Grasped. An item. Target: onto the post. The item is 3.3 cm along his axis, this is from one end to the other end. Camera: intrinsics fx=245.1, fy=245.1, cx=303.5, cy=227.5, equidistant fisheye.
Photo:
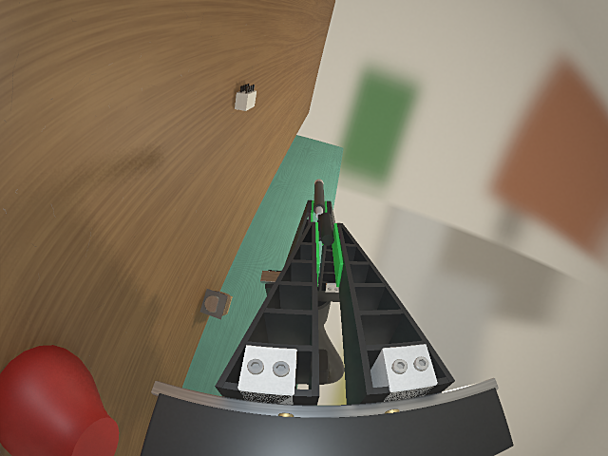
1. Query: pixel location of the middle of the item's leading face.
(325, 216)

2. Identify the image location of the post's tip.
(319, 220)

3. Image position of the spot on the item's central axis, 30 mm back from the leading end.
(327, 237)

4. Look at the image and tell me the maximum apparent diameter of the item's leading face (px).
11 px

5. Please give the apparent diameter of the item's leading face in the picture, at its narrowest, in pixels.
10 px

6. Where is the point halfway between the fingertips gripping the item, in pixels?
(325, 233)

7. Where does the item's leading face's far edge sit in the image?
(325, 221)

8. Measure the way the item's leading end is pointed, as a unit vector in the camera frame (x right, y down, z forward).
[0.03, -0.49, 0.87]

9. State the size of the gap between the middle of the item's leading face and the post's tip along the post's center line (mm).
0.9 mm

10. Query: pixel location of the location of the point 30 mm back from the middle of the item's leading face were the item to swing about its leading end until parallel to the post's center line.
(326, 234)

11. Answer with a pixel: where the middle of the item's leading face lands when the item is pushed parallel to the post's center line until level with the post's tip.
(325, 216)

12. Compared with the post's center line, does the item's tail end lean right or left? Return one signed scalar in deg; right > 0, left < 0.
1

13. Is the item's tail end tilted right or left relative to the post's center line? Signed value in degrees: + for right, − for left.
1

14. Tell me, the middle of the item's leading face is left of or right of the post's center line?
Right

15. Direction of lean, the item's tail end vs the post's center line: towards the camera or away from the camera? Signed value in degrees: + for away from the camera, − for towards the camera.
5

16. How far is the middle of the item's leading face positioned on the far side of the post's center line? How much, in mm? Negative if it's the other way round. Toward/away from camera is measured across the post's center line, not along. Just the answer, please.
-3.2

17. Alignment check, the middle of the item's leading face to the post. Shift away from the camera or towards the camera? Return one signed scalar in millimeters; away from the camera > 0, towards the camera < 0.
3.2

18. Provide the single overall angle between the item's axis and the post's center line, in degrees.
5 degrees
